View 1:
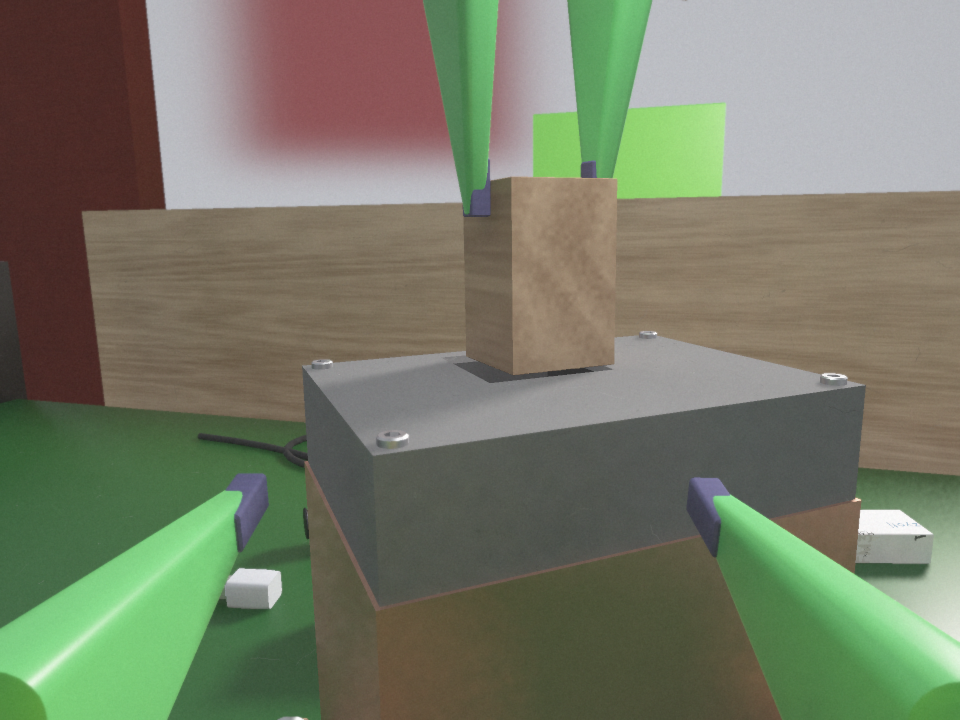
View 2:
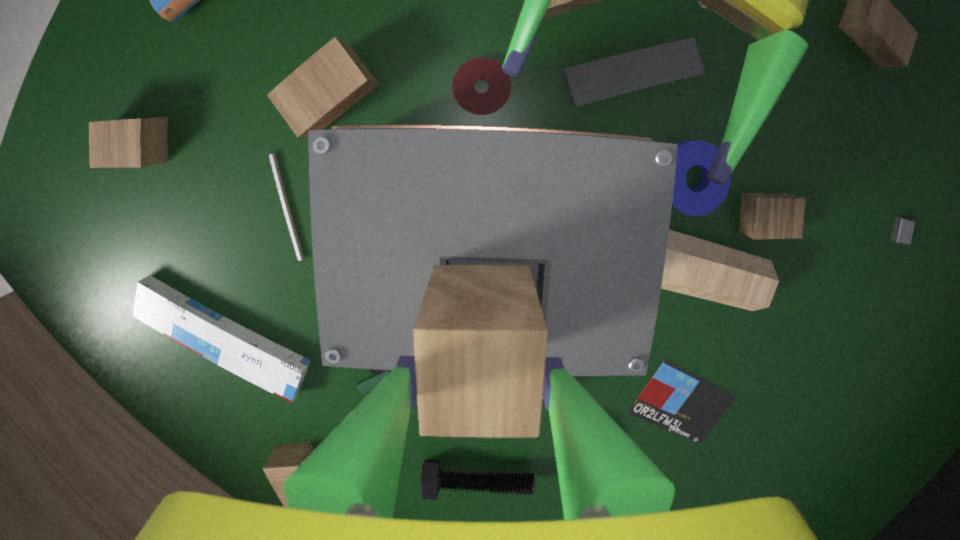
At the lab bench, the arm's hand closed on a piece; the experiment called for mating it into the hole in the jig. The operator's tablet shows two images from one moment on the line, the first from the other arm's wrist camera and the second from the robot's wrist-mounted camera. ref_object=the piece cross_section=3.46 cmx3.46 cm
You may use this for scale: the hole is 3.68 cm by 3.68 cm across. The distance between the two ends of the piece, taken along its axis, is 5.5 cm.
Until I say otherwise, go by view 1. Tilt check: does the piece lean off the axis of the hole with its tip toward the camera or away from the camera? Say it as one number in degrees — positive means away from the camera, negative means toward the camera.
-1
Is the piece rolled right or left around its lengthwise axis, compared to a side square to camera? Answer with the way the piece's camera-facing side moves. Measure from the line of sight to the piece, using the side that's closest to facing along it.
right
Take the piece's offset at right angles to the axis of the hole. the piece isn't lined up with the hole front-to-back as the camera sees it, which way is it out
back, away from the camera
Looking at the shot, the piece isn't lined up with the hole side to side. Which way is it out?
Right
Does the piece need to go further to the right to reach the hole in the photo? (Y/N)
N
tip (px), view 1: (537,360)
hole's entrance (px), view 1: (523,363)
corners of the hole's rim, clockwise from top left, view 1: (449,358), (547,348), (604,368), (493,381)
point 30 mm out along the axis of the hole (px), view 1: (523,268)
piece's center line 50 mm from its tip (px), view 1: (536,200)
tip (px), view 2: (481,309)
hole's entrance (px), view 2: (493,310)
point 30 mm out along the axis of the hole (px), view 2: (495,345)
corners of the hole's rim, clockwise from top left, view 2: (445,261), (545,264), (538,354), (444,351)
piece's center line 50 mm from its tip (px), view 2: (480,377)
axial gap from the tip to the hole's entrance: 0.5 mm
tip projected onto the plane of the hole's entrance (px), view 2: (481,308)
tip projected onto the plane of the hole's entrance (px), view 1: (537,362)
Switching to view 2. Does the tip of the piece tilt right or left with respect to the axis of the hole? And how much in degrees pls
0°
